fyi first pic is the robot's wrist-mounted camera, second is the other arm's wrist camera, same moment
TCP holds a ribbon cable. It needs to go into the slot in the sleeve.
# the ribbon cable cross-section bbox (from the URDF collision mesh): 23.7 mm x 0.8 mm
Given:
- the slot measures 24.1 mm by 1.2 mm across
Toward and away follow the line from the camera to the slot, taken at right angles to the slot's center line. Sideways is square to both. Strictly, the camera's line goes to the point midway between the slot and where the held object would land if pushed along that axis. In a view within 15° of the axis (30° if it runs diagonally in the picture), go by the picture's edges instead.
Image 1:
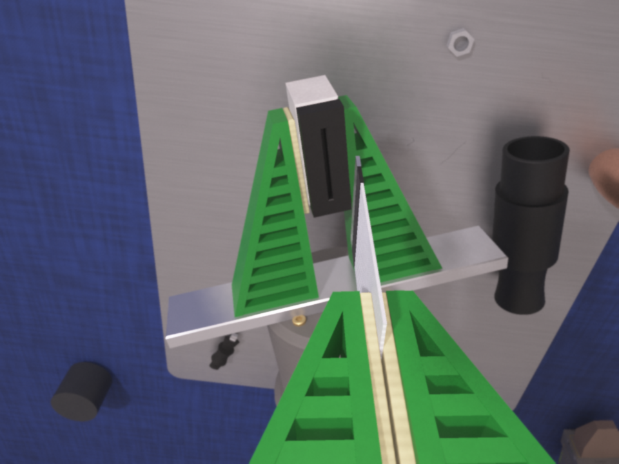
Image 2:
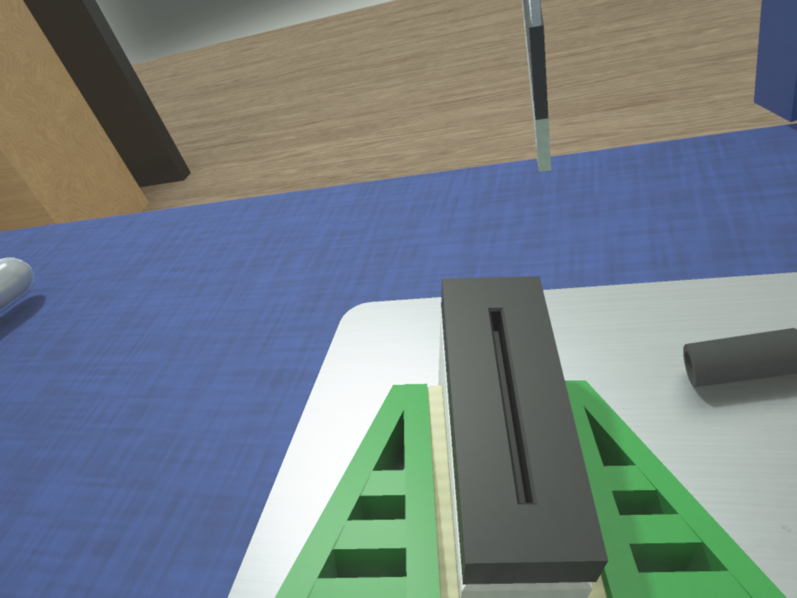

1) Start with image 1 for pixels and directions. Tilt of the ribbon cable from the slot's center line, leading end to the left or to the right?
Right
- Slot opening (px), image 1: x=327, y=166
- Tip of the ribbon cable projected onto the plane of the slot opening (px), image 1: x=325, y=138

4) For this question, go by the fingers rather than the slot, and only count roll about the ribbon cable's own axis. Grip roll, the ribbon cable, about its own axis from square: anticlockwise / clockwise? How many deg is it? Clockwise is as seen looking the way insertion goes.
0°
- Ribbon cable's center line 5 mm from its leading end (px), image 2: x=531, y=22
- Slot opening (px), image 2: x=509, y=393
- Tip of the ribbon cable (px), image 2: x=535, y=83
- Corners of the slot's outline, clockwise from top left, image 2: x=490, y=309, x=501, y=309, x=533, y=501, x=520, y=501
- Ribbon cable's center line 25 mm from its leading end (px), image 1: x=365, y=279
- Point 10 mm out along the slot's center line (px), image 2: x=520, y=330
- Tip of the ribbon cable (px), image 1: x=354, y=200
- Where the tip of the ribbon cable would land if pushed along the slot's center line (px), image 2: x=500, y=327

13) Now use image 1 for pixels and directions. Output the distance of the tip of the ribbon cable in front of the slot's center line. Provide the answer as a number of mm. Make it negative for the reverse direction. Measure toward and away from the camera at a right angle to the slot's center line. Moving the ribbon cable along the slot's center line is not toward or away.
8.8
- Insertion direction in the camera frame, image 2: [0.02, 0.69, 0.72]
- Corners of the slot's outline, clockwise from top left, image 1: x=321, y=129, x=325, y=128, x=333, y=199, x=329, y=200
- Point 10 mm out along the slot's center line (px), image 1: x=336, y=185

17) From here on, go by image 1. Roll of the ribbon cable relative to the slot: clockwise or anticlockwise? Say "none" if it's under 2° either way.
Clockwise

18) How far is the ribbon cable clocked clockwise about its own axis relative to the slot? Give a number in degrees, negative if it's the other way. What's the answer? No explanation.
6
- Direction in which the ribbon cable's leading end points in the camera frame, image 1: [-0.01, -0.65, 0.76]
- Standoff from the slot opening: 29.9 mm
